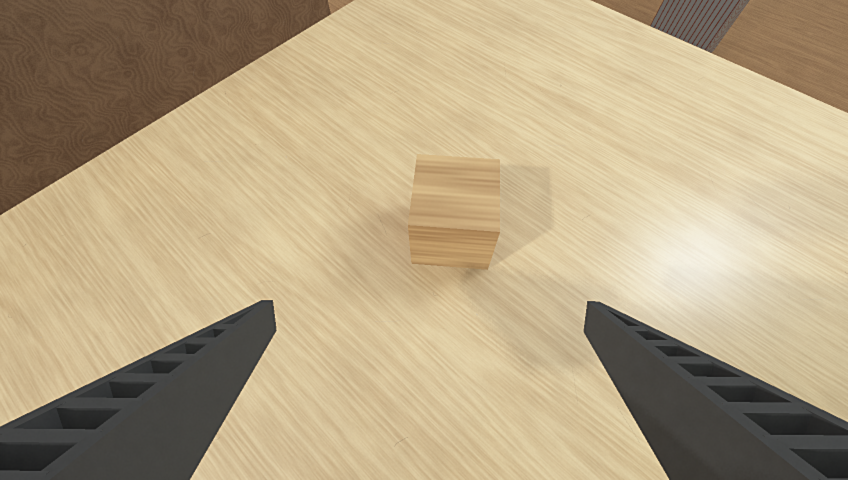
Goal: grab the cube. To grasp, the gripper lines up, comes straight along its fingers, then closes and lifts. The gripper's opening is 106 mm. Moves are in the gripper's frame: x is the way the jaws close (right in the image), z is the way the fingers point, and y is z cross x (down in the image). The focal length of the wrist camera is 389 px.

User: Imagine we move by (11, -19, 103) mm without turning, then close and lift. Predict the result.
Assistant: It's held firmly, and lifts cleanly.

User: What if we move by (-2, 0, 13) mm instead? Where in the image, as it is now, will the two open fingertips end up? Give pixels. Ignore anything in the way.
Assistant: (283, 299) and (567, 300)

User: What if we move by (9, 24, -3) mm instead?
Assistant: (305, 379) and (607, 381)

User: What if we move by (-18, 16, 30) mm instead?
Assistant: (263, 314) and (510, 315)

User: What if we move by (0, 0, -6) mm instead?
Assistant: (267, 324) and (592, 325)
